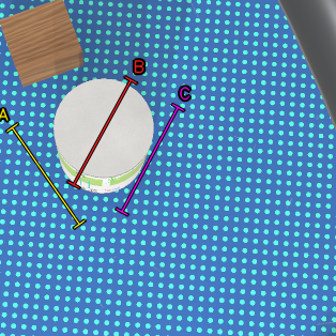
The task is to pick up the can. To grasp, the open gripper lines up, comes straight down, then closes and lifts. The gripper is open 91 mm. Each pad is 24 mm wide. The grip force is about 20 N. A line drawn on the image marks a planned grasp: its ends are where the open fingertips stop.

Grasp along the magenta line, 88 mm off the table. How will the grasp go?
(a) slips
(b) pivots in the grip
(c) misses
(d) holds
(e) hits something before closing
a
